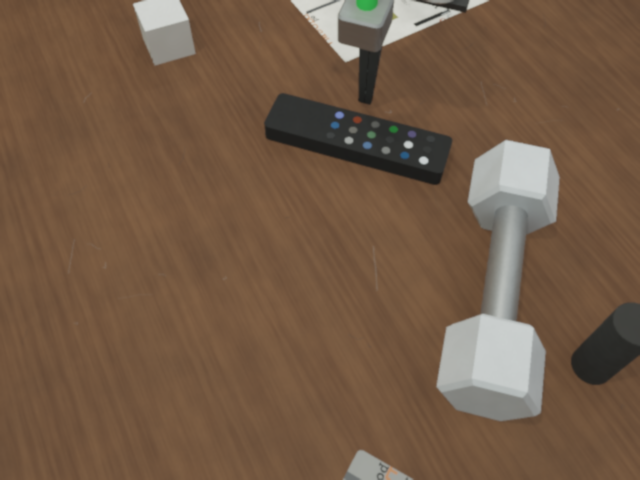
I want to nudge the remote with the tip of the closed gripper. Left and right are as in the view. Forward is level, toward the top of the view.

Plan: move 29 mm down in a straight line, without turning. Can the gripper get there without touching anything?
No.
